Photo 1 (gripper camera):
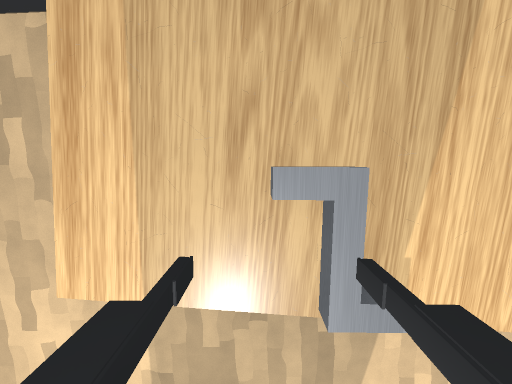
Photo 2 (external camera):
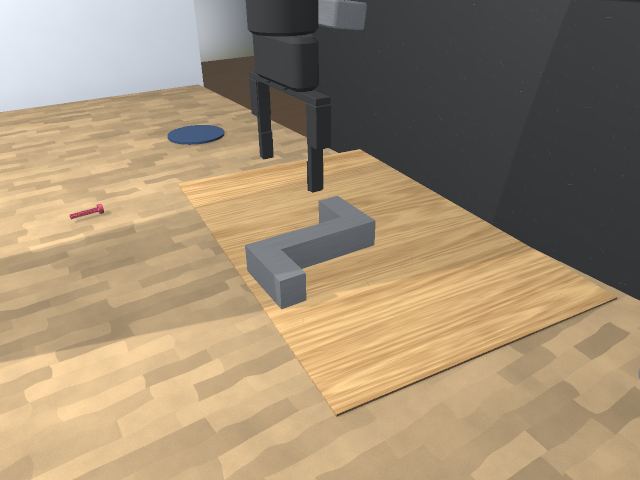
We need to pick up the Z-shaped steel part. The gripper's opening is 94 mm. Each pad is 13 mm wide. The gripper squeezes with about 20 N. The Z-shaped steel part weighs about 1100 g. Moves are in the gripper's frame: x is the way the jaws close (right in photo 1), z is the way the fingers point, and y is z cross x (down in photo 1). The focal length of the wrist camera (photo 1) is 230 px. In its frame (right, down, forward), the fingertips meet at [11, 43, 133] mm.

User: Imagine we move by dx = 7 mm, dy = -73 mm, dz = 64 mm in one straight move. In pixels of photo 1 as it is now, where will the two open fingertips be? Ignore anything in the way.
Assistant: [221, 146] and [337, 146]

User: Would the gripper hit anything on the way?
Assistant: Yes

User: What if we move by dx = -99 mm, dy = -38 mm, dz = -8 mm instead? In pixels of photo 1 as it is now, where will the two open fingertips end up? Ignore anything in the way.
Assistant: [0, 203] and [178, 204]

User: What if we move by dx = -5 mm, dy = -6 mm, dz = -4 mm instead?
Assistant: [182, 259] and [351, 261]

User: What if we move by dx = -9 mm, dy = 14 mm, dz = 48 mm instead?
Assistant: [199, 255] and [318, 257]

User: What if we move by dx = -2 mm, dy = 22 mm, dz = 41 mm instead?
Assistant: [206, 270] and [328, 271]

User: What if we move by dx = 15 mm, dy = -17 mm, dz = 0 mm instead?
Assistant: [218, 237] and [384, 239]

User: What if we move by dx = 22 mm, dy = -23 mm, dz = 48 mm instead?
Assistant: [237, 210] and [360, 211]

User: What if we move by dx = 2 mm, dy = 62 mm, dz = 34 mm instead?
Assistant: [210, 323] and [334, 325]
